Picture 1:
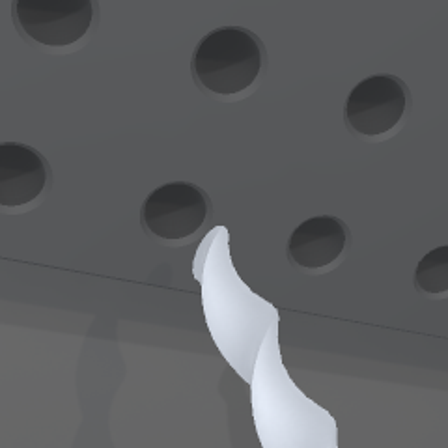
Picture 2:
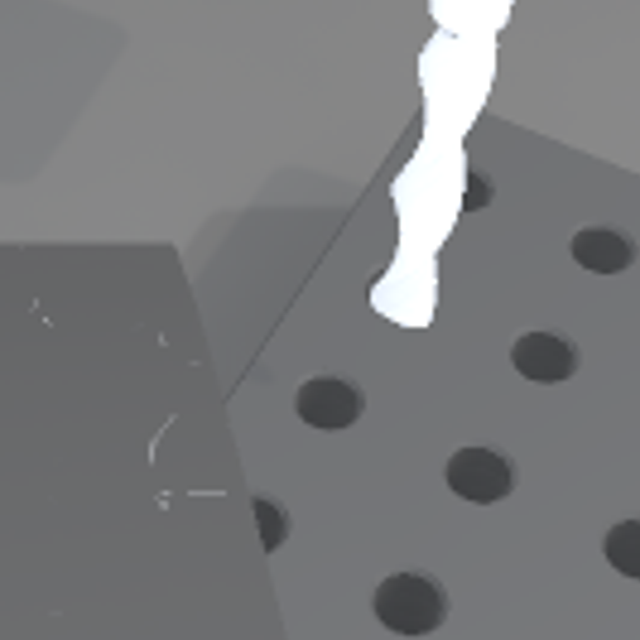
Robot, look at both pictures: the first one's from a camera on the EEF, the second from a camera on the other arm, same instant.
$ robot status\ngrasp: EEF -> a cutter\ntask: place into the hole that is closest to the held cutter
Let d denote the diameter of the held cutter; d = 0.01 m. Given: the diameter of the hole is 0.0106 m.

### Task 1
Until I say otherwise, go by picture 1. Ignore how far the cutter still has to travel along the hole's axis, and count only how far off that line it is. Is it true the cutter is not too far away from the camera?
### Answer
Yes

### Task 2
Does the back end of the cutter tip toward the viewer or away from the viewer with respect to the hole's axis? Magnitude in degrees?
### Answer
0 degrees

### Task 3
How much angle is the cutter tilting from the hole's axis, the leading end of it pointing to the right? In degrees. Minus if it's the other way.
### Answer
0
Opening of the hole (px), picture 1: (176, 214)
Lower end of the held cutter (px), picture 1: (210, 253)
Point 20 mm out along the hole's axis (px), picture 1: (208, 280)
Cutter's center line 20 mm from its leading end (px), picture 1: (248, 329)
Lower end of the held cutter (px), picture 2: (399, 311)
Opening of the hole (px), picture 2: (327, 399)
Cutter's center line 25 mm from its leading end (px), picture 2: (423, 205)
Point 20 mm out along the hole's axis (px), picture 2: (341, 327)
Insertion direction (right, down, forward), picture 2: [-0.02, 0.60, 0.80]
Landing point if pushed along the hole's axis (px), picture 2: (378, 403)
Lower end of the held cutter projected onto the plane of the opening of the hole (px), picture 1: (169, 170)
